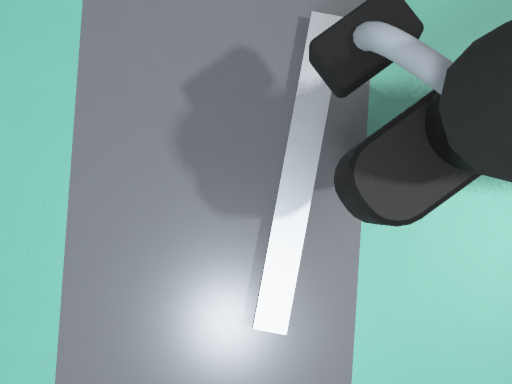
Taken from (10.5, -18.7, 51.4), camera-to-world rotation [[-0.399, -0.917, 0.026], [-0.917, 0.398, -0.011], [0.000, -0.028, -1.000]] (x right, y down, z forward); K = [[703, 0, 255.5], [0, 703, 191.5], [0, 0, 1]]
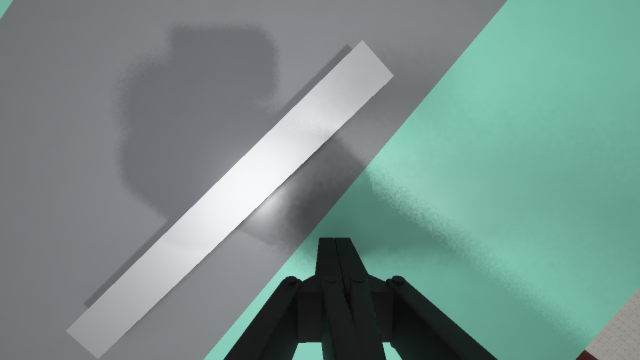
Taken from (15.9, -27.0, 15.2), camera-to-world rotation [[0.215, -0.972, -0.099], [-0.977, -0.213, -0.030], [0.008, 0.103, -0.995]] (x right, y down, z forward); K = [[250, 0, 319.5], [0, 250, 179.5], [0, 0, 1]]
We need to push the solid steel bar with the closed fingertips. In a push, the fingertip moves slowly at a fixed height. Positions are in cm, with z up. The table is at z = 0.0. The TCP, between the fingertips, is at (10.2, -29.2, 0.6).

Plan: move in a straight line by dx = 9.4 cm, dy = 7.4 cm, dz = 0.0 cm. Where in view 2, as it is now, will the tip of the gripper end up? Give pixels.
(242, 67)

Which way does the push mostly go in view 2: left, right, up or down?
up

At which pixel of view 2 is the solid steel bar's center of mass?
(228, 205)

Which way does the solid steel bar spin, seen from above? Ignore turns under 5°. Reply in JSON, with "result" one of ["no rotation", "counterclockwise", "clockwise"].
{"result": "counterclockwise"}

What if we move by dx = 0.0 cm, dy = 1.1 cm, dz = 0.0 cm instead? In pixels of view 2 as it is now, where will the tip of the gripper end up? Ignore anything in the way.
(317, 249)

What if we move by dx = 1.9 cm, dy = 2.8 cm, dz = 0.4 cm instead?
(294, 214)
